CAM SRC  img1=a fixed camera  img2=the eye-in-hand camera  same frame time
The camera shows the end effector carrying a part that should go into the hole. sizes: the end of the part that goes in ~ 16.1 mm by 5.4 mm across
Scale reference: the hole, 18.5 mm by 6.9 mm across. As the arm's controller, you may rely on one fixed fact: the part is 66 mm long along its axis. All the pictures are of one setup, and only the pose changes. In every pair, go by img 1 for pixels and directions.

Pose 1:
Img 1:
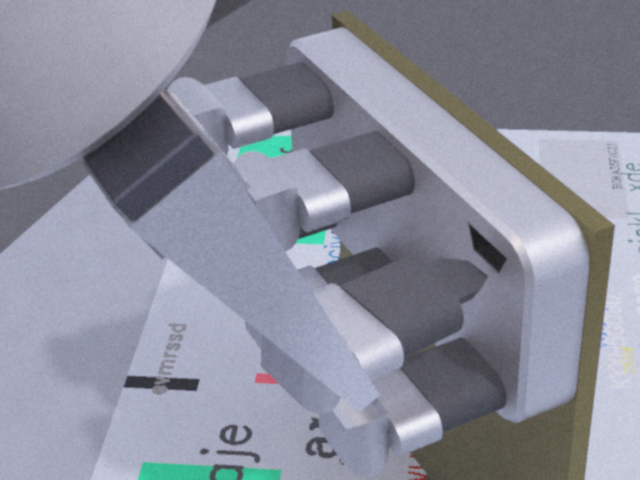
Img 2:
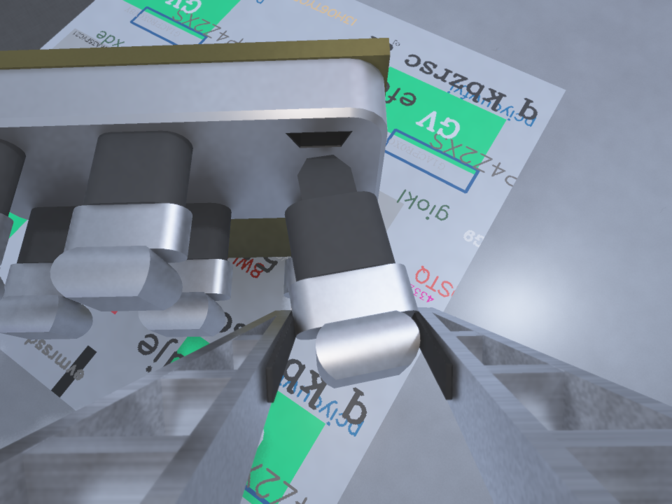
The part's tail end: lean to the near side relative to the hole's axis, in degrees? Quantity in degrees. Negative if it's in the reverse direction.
10.6

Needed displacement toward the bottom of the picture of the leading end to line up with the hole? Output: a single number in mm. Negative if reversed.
-4.6

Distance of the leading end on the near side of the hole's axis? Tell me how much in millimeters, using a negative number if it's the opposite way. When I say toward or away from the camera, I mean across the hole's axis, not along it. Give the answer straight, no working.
-4.6

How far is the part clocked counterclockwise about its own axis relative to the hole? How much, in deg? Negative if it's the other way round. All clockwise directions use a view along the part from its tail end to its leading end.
-3.9
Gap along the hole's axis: 2.4 mm

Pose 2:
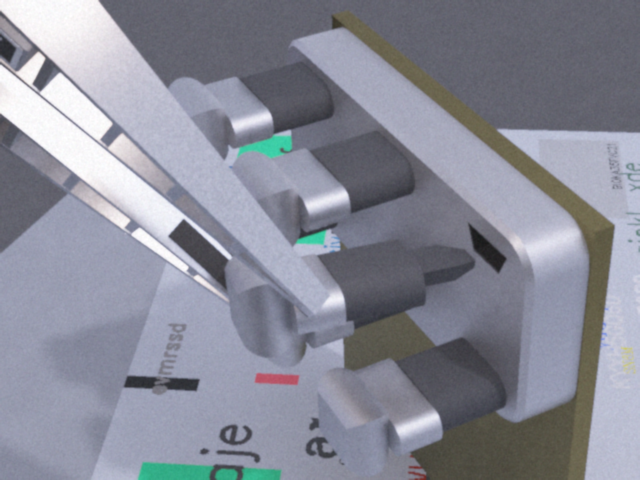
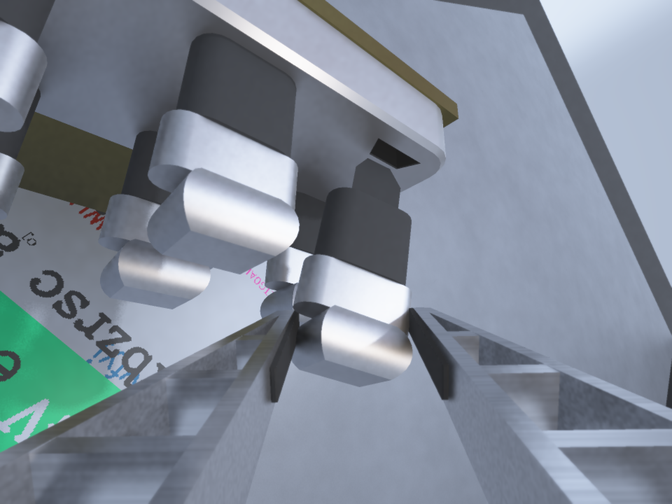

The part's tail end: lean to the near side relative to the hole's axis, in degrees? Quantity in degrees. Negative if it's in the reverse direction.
-7.8

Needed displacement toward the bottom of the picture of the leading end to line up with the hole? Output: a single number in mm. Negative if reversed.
-0.7

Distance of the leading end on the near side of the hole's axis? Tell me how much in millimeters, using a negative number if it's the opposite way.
-4.8

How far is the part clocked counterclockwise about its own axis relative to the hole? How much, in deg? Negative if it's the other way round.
13.3
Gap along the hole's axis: 3.0 mm

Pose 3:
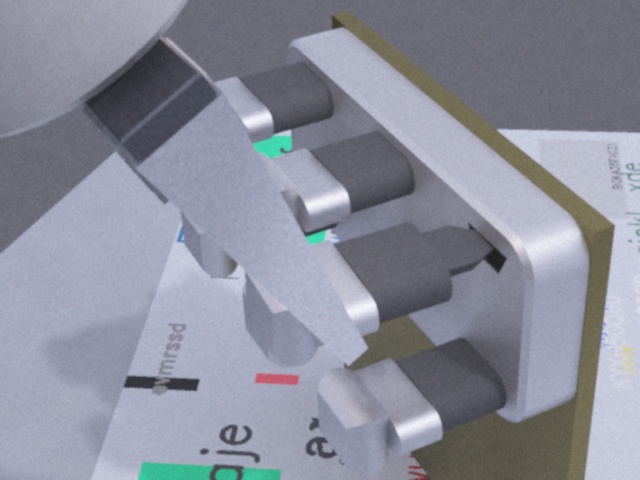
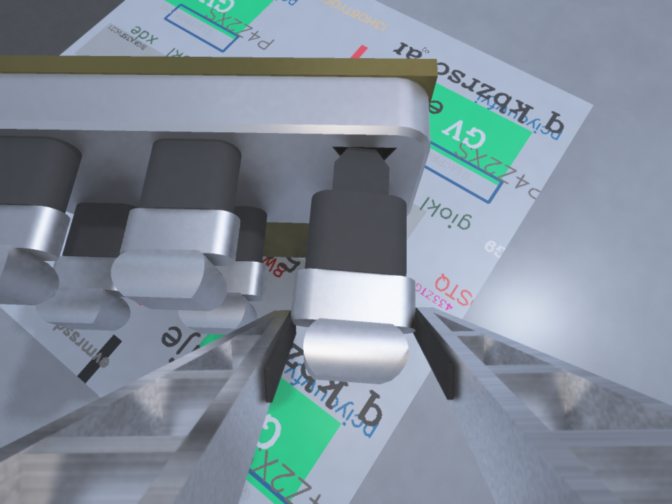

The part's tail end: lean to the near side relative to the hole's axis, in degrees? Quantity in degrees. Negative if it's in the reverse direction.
-0.5

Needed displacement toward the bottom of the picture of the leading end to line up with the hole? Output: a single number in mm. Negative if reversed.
2.1

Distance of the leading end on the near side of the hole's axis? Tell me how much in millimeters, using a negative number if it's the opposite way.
0.8

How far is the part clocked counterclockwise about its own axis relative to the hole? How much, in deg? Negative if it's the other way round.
-5.6
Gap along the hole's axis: 0.3 mm
